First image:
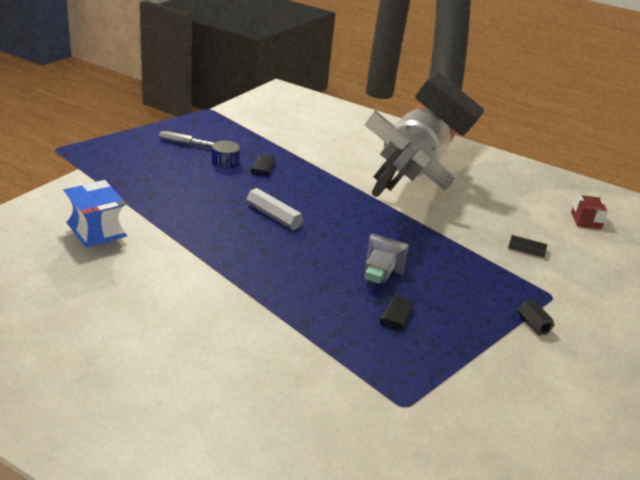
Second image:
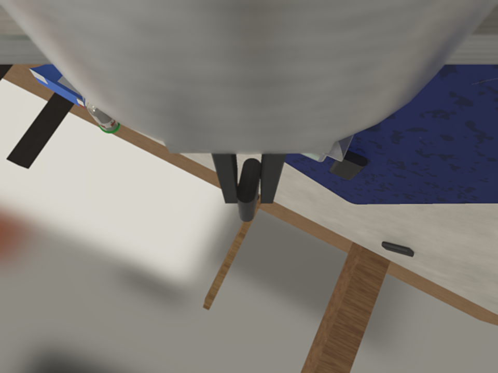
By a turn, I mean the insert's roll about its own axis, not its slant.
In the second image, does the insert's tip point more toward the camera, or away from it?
Away
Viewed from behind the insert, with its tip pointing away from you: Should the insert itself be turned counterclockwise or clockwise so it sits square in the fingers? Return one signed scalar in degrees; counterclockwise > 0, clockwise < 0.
+11.4
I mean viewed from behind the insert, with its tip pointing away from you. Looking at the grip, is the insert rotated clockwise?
Yes
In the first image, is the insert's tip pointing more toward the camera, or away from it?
Toward
